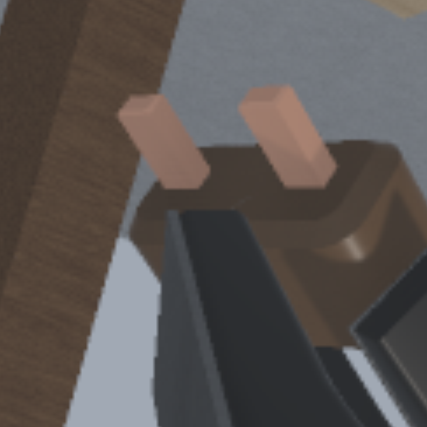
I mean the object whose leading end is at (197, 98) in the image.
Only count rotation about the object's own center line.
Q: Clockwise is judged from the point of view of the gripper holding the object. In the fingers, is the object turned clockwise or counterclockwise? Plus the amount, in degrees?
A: 19° clockwise

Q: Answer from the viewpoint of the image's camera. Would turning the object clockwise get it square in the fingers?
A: yes

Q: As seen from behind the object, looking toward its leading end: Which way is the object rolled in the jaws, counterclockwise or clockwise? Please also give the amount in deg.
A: 19° clockwise
